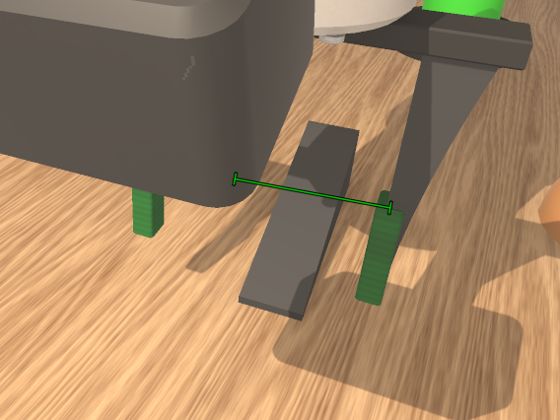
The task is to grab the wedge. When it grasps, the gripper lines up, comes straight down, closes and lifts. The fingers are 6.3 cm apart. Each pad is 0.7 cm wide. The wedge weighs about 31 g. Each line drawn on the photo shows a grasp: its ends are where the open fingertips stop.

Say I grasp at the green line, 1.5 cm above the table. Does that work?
Yes.
